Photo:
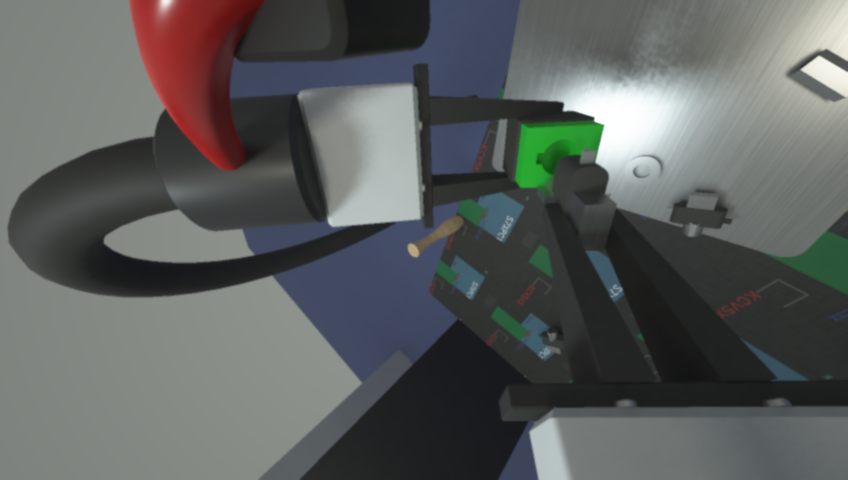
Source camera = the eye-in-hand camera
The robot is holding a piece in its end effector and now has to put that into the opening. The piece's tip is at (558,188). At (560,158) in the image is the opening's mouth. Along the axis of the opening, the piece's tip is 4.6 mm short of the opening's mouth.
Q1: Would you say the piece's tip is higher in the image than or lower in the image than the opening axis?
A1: lower
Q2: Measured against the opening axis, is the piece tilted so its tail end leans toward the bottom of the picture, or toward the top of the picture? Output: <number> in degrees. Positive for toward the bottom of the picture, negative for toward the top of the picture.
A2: 0
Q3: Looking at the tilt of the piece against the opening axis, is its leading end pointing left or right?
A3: right
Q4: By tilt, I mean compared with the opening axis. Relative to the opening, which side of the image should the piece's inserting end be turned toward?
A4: Left
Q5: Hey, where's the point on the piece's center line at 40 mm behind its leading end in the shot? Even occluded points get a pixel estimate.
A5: (591,224)
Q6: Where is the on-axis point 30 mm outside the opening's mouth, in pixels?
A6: (587,177)
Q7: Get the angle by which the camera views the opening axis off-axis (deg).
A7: 26 degrees
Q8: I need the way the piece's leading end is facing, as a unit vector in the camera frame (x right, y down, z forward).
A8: [0.10, -0.51, 0.85]
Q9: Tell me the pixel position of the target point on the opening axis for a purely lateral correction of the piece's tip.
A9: (563,160)
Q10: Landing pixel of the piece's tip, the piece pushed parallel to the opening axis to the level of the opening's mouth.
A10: (555,185)
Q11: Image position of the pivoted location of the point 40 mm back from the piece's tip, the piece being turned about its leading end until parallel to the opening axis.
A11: (595,224)
